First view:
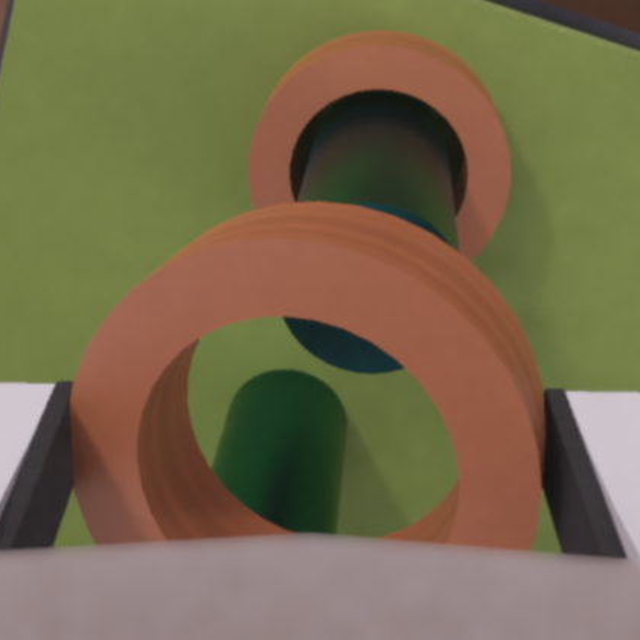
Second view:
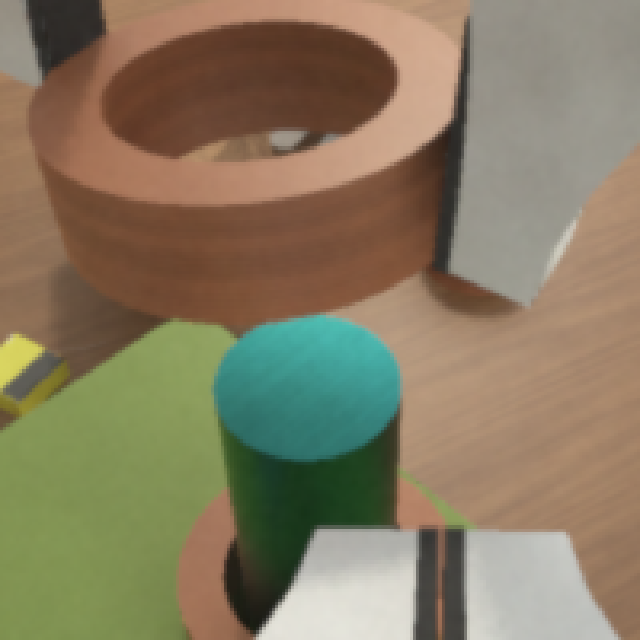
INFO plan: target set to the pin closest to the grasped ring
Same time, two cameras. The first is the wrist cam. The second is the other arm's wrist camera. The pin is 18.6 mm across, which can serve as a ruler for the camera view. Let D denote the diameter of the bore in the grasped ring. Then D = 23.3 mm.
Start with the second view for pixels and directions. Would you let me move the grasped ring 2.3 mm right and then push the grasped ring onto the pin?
No. Tilt the grasped ring's tail end 4° right and 10° to the near side, pivoting on its leading end. Then make that move, and push it straight on.

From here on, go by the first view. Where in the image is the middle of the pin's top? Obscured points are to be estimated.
[369, 291]

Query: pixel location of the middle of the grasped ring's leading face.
[326, 410]

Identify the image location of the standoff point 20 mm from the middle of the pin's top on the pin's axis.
[362, 391]

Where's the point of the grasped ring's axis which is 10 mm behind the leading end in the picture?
[295, 468]

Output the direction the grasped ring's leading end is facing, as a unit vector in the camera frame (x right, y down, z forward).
[0.21, -0.26, 0.94]

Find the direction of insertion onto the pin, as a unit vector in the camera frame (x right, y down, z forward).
[0.06, -0.36, 0.93]

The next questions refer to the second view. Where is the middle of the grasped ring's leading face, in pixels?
[270, 200]

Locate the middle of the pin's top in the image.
[308, 383]

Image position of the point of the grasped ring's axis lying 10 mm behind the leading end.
[252, 93]

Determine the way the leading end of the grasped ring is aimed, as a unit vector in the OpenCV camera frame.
[0.03, 0.75, 0.66]

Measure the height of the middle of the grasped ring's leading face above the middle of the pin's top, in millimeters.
23.2

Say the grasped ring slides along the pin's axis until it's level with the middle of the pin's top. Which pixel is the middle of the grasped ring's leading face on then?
[284, 373]

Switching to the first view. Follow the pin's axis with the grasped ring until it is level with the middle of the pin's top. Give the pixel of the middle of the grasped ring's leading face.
[342, 290]
